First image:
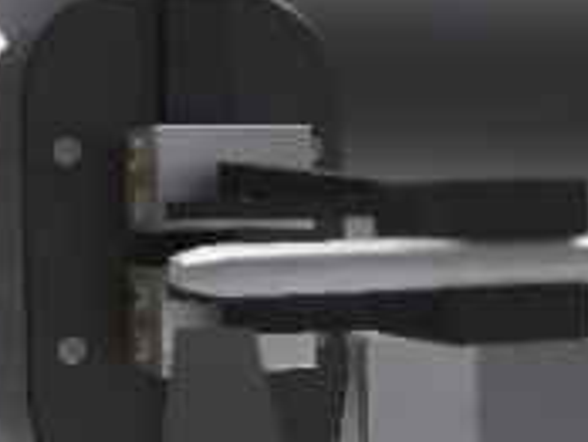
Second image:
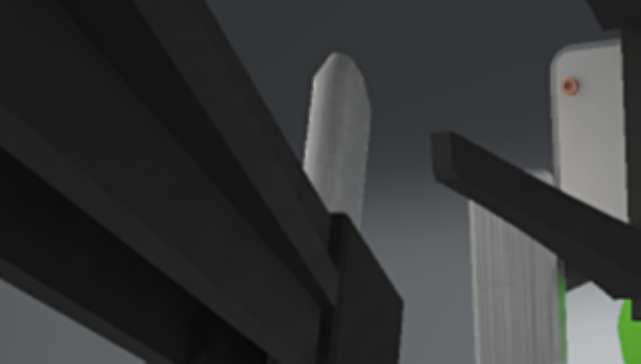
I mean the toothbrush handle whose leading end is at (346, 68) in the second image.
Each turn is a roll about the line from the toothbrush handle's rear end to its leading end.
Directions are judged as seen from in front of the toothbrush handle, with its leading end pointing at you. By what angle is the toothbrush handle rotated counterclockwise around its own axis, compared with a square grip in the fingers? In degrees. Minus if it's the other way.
-5
